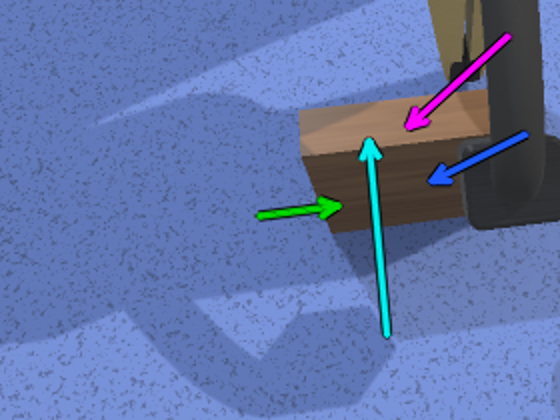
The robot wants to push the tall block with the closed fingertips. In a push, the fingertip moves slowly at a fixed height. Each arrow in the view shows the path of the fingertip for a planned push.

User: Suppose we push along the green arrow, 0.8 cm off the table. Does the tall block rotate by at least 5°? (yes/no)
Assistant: no

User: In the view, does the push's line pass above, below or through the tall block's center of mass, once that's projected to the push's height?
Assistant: Through it

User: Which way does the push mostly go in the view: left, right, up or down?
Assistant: right

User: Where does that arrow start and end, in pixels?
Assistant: From [259, 215] to [337, 206]
